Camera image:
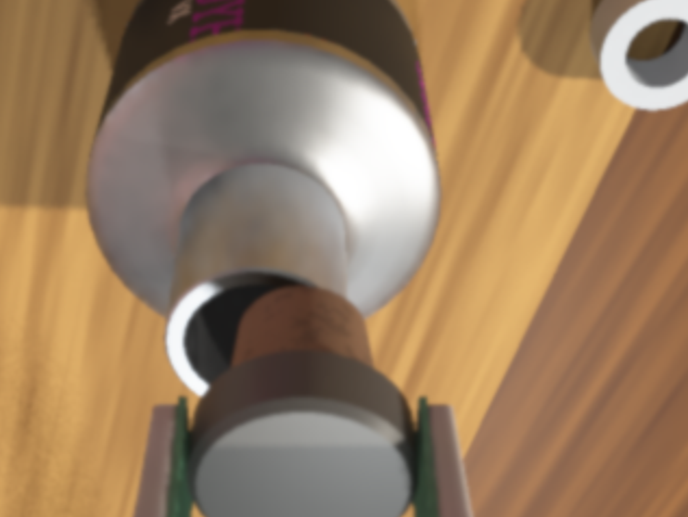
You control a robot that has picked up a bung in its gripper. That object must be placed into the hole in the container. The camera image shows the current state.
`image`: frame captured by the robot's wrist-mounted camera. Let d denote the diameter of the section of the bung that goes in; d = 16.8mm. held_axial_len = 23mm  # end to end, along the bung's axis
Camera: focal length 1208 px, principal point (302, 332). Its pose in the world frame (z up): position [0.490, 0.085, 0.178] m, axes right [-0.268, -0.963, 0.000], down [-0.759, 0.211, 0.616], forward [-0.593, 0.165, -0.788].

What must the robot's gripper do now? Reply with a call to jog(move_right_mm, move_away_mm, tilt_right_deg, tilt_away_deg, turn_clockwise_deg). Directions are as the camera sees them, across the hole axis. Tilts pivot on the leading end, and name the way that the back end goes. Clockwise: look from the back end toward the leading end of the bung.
jog(-5.3, 3.0, 0, -3, 0)

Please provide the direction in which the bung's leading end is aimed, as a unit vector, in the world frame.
[0.05, -0.01, -1.00]

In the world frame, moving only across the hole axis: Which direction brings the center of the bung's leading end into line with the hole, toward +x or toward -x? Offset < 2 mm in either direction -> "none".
none

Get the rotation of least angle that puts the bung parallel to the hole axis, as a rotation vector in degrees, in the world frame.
[1, 3, 0]
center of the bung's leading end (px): (303, 336)
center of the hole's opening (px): (257, 345)
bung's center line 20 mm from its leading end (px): (302, 464)
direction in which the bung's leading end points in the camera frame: [0.00, -0.66, 0.75]
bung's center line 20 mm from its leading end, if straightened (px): (303, 457)
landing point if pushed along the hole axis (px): (303, 325)
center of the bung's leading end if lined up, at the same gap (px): (256, 355)
